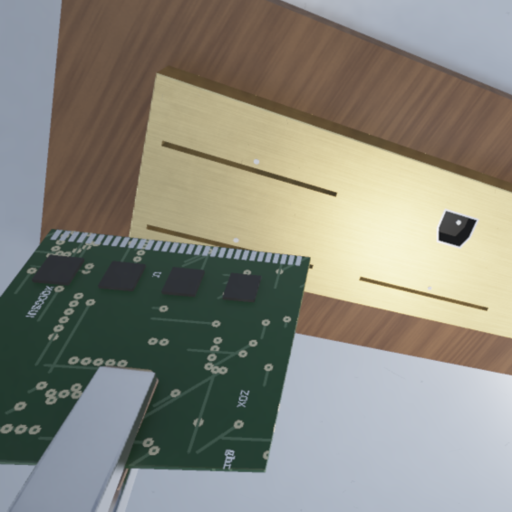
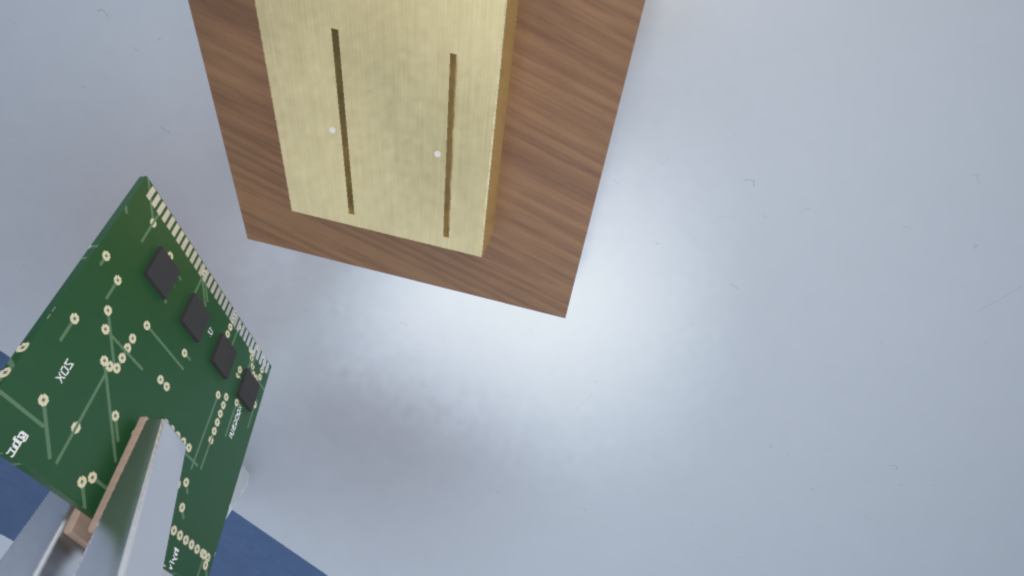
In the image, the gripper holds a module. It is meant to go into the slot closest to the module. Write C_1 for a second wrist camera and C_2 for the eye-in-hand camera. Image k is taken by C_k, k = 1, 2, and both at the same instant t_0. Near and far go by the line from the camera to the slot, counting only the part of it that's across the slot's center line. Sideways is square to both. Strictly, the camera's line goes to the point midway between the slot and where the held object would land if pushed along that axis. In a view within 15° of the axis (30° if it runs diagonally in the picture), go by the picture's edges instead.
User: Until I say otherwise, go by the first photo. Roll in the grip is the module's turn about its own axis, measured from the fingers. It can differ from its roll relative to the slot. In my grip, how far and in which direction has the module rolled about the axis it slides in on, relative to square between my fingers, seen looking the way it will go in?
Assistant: 5° counterclockwise
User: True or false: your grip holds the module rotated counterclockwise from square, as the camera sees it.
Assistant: True
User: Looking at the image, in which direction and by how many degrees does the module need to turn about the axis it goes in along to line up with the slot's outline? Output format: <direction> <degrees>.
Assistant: clockwise 13
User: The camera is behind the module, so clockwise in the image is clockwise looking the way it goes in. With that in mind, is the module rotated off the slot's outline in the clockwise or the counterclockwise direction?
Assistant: It's rotated off in the counterclockwise direction.
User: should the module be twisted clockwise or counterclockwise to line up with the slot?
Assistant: clockwise
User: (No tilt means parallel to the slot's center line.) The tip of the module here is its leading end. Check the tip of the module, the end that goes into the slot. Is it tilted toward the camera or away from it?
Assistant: Toward the camera
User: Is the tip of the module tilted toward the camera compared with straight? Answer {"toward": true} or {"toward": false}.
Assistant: {"toward": true}
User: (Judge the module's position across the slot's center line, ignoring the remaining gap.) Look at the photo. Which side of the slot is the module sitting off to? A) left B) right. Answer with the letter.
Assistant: A
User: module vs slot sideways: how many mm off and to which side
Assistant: 8.2 mm, left
